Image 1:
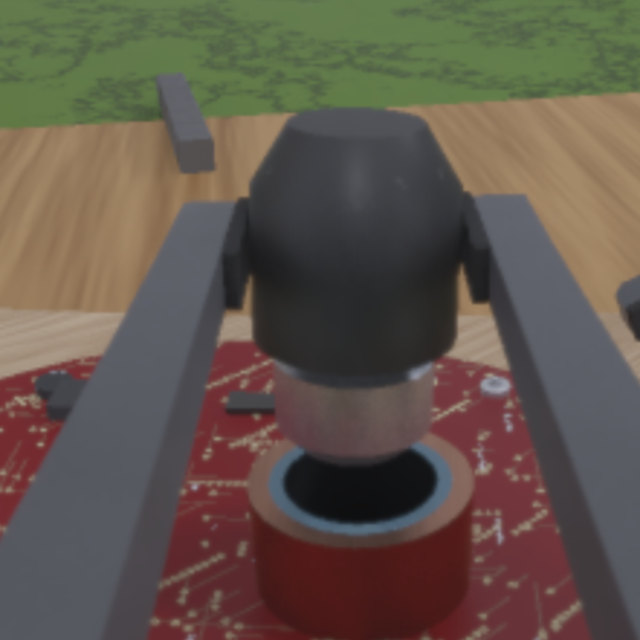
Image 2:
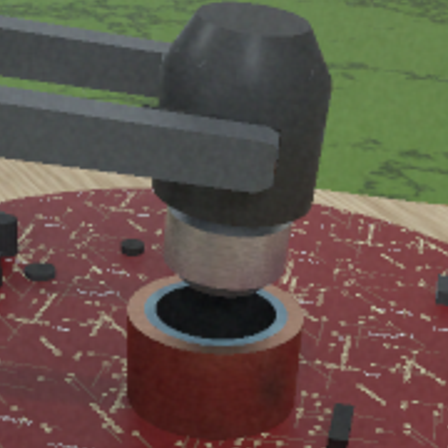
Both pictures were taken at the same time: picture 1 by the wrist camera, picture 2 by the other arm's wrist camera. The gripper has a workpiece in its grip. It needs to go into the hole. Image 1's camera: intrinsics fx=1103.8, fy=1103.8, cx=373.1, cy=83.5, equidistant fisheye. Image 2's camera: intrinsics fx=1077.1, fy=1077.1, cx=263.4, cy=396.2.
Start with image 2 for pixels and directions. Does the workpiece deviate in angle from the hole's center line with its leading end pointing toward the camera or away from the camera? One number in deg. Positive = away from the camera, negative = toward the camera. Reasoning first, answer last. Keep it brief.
Leading end at (222, 275)
30 mm back along its center line: (246, 83)
If it were straight, that would be at (233, 79)
The difference has a component of 2.6 px toward the camera
At about 1.99 px/mm, that's 2.6 / 1.99 = 1.3 mm
Its tail end leans asin(1.3 / 30) = 2° that way, so its leading end points away from the camera
So: 2
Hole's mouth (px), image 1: (360, 479)
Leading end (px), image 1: (353, 438)
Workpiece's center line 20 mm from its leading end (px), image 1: (354, 283)
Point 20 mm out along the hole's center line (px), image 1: (355, 335)
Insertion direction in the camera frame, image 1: [0.02, 0.97, 0.24]
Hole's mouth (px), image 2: (216, 310)
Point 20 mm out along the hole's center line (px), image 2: (223, 188)
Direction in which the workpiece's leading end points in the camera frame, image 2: [-0.13, 0.82, 0.56]
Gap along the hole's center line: 5.7 mm
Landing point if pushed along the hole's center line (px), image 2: (220, 309)
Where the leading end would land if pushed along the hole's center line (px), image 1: (354, 477)
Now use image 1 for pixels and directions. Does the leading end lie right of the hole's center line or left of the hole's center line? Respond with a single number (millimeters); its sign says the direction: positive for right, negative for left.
-0.7
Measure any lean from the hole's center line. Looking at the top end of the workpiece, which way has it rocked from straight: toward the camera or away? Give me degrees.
Away from the camera, 4°
